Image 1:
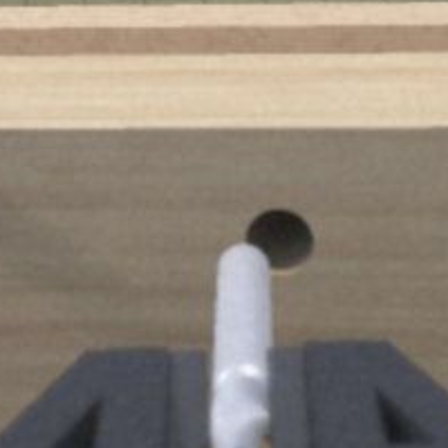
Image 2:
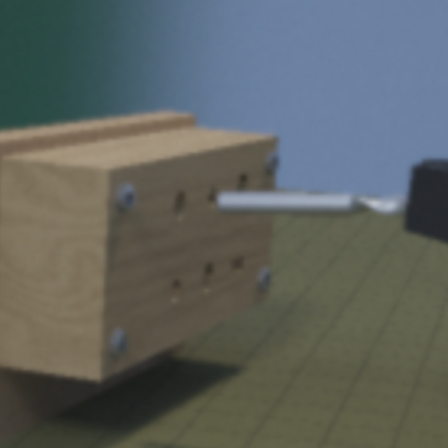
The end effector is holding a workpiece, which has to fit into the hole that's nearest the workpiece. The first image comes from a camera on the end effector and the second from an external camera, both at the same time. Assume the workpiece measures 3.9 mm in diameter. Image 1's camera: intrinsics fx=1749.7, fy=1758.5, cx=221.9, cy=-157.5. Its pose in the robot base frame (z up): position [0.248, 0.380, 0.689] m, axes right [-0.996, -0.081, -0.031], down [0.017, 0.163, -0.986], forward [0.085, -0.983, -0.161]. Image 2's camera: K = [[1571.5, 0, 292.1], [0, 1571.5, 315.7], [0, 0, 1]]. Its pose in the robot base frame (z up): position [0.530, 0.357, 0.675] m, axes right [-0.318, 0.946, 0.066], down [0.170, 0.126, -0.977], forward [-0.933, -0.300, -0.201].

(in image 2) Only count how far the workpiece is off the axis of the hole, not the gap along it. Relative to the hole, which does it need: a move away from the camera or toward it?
away
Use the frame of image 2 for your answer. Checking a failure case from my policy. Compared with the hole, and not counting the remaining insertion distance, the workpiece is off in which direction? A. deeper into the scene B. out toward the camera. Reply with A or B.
B
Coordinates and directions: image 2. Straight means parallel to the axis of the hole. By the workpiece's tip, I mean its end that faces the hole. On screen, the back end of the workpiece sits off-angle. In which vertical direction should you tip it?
Down
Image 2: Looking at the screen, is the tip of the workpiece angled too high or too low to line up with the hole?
Too low
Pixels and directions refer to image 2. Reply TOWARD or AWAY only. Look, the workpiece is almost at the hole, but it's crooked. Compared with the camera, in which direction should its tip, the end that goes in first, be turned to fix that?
AWAY
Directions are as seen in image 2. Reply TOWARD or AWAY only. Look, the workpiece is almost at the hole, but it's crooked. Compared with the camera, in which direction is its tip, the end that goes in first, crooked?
TOWARD
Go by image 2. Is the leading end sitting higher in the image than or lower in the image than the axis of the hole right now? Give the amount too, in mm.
higher, 1.1 mm
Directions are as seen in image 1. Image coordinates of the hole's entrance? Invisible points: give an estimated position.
[279, 241]
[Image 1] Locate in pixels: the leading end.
[243, 268]
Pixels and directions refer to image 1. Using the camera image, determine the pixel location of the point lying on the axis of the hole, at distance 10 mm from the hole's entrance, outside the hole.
[272, 293]
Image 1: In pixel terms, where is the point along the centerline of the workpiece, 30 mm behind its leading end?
[243, 428]
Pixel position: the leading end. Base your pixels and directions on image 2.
[219, 203]
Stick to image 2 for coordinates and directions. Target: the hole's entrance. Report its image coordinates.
[180, 205]
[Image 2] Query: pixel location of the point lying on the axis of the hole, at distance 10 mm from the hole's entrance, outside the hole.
[229, 211]
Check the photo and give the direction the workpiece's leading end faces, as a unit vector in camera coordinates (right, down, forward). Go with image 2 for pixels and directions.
[-0.97, -0.03, 0.25]
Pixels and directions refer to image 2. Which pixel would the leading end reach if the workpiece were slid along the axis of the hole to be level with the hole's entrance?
[176, 198]
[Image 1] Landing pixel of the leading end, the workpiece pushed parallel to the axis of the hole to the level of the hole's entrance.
[251, 224]
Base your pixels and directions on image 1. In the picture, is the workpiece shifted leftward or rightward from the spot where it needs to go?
It's shifted leftward.
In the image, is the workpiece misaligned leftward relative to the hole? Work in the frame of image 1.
Yes
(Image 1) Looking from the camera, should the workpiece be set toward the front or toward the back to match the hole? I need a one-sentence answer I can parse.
It should be set toward the back.
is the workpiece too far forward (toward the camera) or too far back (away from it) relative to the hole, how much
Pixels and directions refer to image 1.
too far forward, 1.1 mm
